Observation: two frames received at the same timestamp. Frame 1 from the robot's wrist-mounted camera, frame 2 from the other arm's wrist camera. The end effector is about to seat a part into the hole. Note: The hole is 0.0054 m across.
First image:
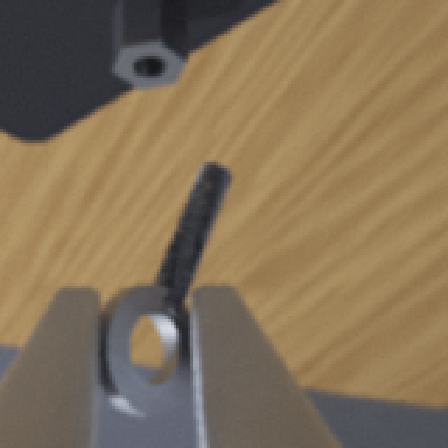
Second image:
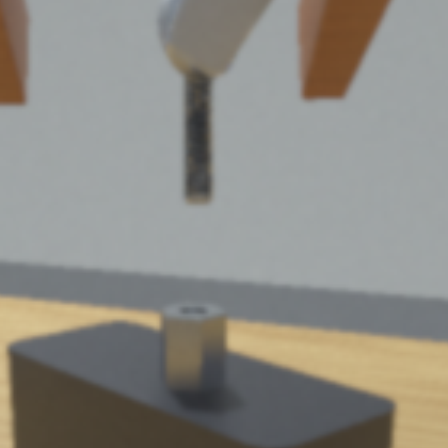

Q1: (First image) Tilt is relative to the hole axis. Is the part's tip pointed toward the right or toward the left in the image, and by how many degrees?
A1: Toward the right, 22°
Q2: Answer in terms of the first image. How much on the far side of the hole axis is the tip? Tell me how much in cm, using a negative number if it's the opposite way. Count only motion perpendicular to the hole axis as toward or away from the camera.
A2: -0.02
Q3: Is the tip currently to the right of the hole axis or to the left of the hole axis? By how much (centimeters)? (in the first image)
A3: Right, 0.94 cm
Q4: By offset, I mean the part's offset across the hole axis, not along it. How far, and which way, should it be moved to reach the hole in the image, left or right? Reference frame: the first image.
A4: 9.4 mm left
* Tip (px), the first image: (216, 171)
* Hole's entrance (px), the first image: (150, 67)
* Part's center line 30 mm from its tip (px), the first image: (141, 362)
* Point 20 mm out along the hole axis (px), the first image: (152, 171)
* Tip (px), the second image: (198, 201)
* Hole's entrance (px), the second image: (193, 310)
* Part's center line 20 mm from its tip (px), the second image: (198, 80)
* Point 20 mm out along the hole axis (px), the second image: (195, 197)
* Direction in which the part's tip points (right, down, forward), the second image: [0.00, 1.00, -0.03]
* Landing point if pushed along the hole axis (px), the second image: (196, 323)
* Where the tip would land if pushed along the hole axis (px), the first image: (208, 64)
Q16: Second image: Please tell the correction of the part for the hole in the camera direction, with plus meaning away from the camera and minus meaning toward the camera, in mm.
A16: +9.4 mm
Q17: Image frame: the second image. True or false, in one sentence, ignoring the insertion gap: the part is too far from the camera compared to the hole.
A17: False, it is not too far from the camera.
